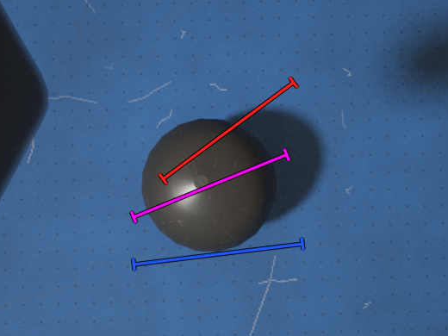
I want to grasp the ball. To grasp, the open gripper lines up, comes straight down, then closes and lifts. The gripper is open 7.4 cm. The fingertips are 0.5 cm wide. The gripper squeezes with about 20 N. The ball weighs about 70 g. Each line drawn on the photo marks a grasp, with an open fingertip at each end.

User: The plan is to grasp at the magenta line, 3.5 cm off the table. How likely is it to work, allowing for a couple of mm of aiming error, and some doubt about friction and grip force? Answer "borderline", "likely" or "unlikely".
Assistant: likely
